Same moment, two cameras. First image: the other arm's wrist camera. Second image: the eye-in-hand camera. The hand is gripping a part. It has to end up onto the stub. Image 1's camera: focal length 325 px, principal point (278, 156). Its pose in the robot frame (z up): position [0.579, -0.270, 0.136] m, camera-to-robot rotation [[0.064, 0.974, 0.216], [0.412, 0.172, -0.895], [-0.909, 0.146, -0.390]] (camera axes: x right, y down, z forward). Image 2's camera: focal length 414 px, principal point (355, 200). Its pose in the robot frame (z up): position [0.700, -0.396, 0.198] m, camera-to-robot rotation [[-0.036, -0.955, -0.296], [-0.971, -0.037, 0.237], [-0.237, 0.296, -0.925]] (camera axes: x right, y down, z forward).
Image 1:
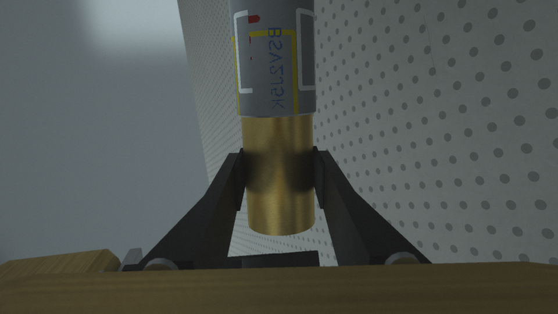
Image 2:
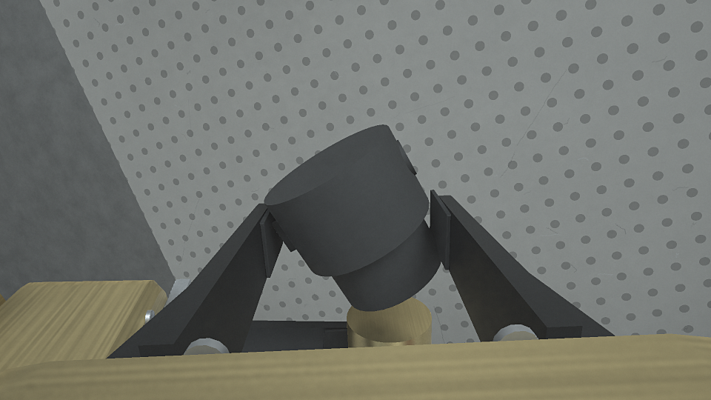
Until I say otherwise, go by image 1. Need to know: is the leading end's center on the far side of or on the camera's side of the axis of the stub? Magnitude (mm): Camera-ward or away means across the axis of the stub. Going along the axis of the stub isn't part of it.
far side, 1.5 mm

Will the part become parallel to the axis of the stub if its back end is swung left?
yes

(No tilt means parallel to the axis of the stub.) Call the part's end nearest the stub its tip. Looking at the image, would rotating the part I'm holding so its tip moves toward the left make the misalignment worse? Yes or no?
Yes

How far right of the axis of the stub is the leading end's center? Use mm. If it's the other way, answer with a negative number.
-1.2

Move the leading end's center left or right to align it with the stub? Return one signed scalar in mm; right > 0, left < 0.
1.2

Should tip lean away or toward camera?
toward

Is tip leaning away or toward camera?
away
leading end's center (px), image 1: (279, 254)
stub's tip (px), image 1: (281, 220)
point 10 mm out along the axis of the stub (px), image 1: (282, 244)
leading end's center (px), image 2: (394, 273)
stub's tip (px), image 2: (388, 315)
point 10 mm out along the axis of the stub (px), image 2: (388, 286)
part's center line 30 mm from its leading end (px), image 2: (341, 188)
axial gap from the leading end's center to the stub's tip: 14.6 mm
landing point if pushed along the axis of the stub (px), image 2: (394, 317)
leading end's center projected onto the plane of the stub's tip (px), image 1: (278, 219)

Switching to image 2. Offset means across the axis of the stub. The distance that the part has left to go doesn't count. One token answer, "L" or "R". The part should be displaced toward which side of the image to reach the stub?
L

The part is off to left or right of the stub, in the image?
Right
